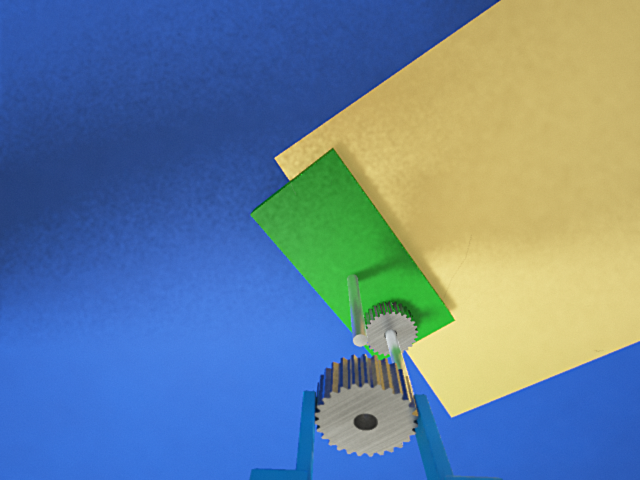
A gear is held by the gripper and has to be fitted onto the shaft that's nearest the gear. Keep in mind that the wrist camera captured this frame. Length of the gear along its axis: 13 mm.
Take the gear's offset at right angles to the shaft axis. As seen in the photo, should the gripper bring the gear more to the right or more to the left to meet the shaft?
It should bring it more to the right.

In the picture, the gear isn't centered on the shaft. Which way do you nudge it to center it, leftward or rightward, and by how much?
Rightward, 1.2 mm

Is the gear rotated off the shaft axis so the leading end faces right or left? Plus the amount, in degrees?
Right, 2.4°

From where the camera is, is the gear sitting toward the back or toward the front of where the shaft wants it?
front

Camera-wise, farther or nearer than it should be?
Nearer

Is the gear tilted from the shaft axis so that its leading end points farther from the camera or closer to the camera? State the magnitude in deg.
Closer, 1.2°
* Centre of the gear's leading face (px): (363, 390)
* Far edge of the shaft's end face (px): (361, 346)
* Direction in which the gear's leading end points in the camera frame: [0.07, -0.41, 0.91]
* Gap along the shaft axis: 32.5 mm
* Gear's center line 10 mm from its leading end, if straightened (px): (366, 414)
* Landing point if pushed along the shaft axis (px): (356, 333)
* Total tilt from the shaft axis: 2.7°
